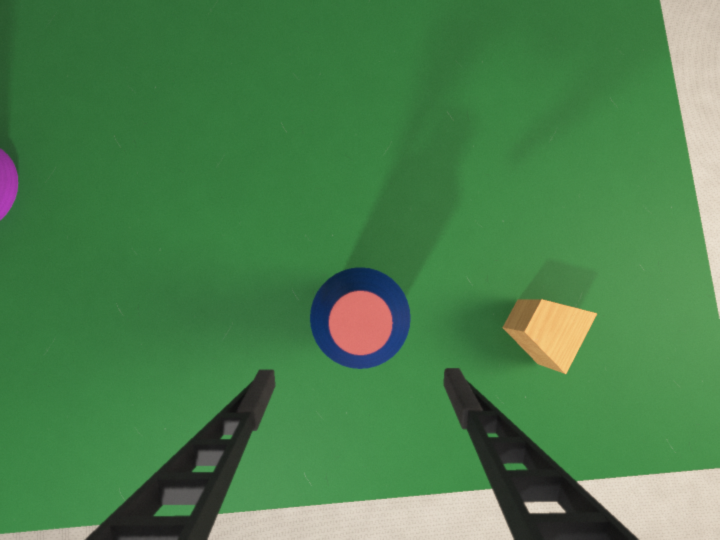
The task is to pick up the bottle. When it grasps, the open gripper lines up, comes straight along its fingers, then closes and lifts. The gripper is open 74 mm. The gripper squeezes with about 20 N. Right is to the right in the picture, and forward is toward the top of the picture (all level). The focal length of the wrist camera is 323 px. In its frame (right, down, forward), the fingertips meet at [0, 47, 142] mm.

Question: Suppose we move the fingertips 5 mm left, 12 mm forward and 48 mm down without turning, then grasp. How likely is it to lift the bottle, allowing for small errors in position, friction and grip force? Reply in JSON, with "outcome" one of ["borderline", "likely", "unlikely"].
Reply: {"outcome": "borderline"}

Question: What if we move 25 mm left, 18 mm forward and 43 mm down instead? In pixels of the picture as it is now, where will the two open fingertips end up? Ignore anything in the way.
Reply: [251, 328] and [380, 327]

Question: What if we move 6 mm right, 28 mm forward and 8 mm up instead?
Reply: [287, 313] and [462, 312]

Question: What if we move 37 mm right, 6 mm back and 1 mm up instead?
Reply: [358, 393] and [528, 391]

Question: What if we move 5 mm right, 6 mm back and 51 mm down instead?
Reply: [305, 368] and [429, 367]

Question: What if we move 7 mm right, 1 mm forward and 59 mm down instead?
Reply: [311, 353] and [430, 352]

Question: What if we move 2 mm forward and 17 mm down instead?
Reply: [284, 366] and [434, 365]

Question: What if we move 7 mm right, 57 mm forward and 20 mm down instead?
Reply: [300, 255] and [443, 254]
